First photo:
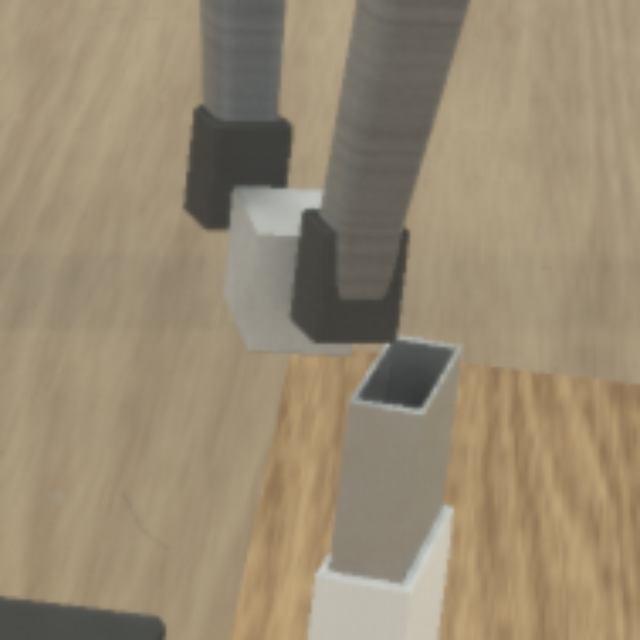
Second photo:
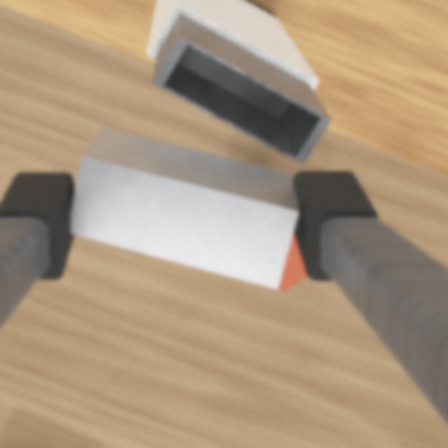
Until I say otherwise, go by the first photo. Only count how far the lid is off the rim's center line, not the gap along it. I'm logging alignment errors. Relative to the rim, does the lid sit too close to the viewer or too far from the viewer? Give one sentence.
It sits too far from the viewer.
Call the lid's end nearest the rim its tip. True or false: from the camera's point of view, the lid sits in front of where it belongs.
False
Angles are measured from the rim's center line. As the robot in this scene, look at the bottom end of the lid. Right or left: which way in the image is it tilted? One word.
right
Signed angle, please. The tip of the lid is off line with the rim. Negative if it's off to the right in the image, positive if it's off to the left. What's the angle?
-2°
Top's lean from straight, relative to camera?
6° away from the camera.
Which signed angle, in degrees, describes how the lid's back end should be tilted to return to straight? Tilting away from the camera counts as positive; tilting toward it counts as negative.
-6°
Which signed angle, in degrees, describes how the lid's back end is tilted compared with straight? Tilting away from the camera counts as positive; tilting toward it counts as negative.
+6°
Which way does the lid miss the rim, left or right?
left
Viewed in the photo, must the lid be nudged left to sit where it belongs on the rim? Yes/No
No
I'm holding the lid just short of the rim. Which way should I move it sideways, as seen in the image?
Right.
